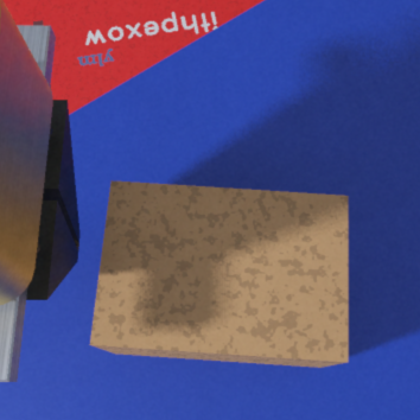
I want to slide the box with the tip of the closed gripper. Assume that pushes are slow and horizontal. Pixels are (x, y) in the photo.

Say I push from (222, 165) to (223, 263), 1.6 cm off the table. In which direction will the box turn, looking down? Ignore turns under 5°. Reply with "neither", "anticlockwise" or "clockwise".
neither
